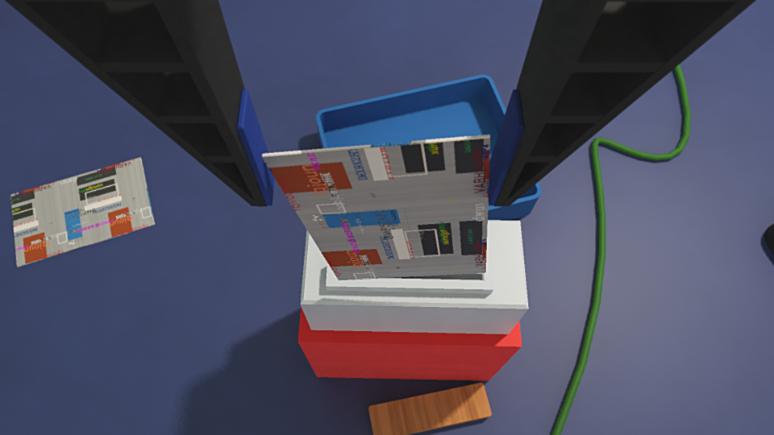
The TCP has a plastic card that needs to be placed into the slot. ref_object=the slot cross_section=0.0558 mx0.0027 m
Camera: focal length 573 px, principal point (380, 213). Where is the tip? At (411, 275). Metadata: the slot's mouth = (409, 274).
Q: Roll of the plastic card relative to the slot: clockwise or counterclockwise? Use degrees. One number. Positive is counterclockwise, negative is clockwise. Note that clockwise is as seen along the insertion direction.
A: 1

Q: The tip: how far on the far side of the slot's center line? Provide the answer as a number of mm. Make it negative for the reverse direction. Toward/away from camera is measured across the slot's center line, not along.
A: -3.6

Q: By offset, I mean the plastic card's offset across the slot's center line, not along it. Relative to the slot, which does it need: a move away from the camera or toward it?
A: away

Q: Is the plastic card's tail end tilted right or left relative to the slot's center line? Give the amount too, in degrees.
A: 9° left

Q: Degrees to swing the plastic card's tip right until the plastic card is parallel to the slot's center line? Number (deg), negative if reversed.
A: -9
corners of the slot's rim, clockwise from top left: (337, 270), (482, 273), (482, 279), (336, 276)
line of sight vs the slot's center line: 20°
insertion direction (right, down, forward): [0.00, 0.44, 0.90]
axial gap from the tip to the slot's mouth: 9.1 mm
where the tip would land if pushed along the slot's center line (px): (409, 283)
